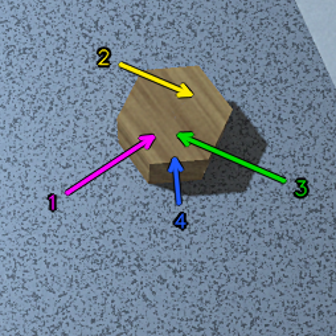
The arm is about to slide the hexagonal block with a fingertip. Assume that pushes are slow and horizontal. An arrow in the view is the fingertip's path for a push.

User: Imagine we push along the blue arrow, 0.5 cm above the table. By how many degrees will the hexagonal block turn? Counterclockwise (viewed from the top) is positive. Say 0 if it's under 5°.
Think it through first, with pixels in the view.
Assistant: The push goes from (178, 203) to (174, 159).
In the view, it goes mostly up.
The center of mass is at (172, 126). Projected to the push's height, it's at (171, 135).
The push's line passes through the center of mass.
Pushing up, through the center of mass, slides it with almost no turn.
Answer: 0
